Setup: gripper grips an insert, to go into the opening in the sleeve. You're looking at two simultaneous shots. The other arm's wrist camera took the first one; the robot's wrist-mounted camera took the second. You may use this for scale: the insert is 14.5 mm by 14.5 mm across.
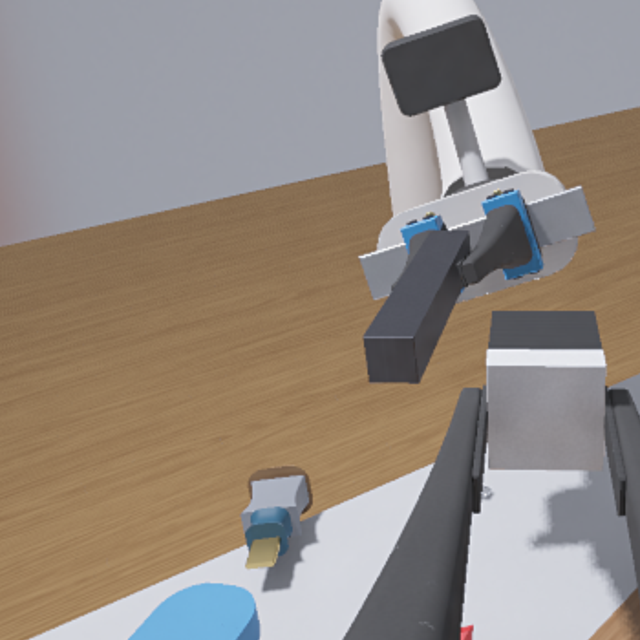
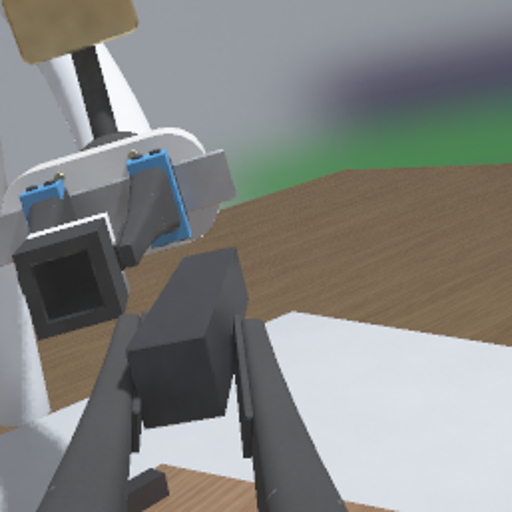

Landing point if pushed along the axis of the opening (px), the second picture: (214,267)

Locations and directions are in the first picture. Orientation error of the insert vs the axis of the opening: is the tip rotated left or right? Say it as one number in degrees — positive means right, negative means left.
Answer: -5
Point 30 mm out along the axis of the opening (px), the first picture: (541,313)
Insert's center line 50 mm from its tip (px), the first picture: (430,287)

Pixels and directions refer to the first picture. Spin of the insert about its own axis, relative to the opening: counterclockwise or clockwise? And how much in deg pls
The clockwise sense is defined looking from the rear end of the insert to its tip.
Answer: Clockwise, 3°
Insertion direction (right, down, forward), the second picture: [0.08, -0.07, 0.99]
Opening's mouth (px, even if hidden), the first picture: (543,357)

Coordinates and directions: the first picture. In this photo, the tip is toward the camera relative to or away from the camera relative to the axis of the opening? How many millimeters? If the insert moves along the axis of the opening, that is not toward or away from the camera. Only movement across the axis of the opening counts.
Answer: Away, 13.9 mm
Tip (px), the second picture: (216,277)

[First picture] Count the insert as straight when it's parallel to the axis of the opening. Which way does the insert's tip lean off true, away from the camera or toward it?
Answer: Away

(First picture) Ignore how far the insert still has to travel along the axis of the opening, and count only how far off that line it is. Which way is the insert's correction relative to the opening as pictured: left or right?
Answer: Right

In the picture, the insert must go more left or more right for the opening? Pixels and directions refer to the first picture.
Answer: More right
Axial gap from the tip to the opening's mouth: 11.2 mm
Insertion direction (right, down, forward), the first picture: [-0.06, 0.27, -0.96]
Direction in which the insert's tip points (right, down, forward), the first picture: [-0.17, 0.32, -0.93]
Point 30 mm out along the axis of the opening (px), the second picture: (52,316)
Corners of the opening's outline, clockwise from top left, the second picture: (31,266), (86,250), (103,305), (48,321)
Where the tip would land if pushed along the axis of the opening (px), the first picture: (383,379)
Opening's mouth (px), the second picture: (67,286)
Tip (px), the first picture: (390,360)

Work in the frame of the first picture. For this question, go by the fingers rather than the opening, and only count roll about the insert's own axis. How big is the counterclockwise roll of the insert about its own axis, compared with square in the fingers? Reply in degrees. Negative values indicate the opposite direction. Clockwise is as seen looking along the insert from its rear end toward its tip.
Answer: 15
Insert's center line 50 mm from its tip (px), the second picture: (196,327)
